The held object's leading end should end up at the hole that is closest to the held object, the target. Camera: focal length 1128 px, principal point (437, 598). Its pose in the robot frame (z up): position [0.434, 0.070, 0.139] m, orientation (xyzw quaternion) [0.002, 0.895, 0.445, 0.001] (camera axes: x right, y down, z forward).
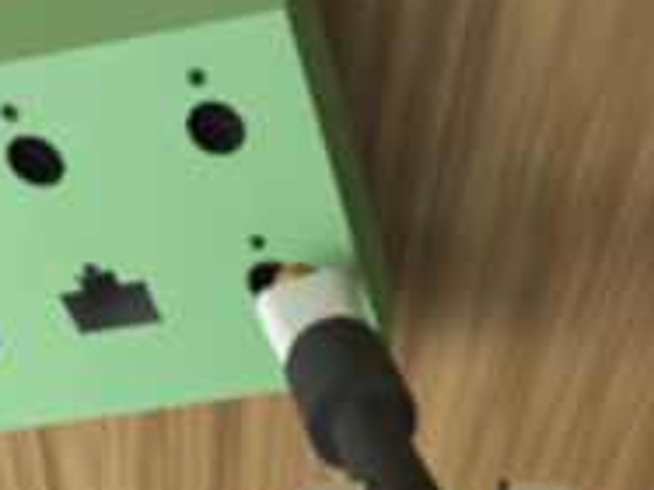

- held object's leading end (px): (298, 284)
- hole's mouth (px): (272, 282)
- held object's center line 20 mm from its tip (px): (334, 361)
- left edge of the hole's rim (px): (245, 277)
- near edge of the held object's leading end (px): (300, 261)
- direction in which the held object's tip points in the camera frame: [-0.29, -0.63, 0.72]
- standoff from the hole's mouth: 3.7 mm

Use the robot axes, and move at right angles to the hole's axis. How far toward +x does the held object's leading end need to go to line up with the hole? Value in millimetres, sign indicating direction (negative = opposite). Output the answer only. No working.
3.9

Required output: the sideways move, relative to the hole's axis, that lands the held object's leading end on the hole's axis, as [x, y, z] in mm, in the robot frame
[3.9, 2.5, 0.0]

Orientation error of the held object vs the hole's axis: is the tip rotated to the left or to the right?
left

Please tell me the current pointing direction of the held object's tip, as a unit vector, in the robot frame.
[0.29, 0.19, -0.94]

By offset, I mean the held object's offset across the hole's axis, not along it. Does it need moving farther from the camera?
Yes.

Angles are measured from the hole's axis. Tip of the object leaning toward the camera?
No

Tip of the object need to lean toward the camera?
Yes

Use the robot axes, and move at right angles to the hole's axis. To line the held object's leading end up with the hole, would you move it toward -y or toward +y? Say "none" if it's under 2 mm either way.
+y
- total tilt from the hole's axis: 20°
